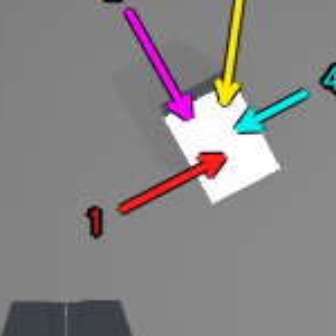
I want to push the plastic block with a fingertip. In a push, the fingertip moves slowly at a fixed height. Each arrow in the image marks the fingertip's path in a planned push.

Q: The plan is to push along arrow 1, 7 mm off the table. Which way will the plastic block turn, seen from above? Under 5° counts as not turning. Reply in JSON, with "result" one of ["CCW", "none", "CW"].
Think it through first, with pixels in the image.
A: The push goes from (122, 209) to (221, 157).
In the image, it goes mostly right.
The center of mass is at (219, 136).
The push's line passes below the center of mass.
Pushing right, below the center of mass, turns it counterclockwise.
Answer: {"result": "CCW"}
